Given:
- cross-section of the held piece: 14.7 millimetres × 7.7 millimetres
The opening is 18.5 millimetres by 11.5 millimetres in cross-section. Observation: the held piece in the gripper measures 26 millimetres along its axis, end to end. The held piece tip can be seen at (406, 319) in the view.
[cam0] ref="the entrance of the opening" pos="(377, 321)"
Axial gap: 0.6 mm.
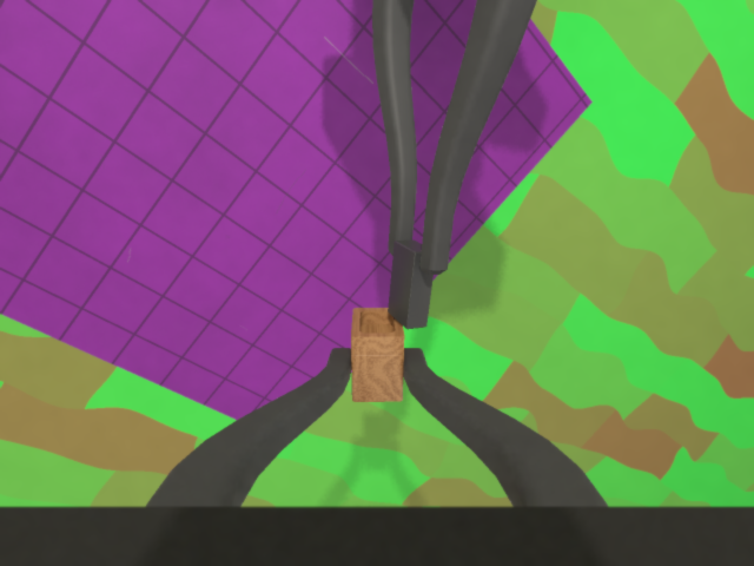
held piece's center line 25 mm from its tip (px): (414, 248)
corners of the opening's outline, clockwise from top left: (360, 310), (392, 310), (395, 332), (359, 333)
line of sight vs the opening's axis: 66°
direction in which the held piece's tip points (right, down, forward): [-0.08, 0.94, 0.33]
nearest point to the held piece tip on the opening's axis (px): (377, 319)
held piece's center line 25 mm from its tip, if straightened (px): (408, 248)
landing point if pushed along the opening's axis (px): (406, 321)
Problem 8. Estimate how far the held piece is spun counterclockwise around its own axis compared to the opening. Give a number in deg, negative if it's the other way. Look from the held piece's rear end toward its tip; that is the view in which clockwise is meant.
+23
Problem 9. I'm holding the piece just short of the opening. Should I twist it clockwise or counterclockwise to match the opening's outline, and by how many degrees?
Clockwise, 23 degrees.
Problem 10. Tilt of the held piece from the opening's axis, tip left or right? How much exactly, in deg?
left, 4°
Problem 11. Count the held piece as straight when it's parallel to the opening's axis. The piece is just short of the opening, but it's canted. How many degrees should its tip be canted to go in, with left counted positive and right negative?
-4°
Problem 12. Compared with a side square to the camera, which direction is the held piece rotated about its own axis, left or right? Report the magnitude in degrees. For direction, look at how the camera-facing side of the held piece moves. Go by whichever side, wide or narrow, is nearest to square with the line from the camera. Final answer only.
right, 30°
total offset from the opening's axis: 10 mm
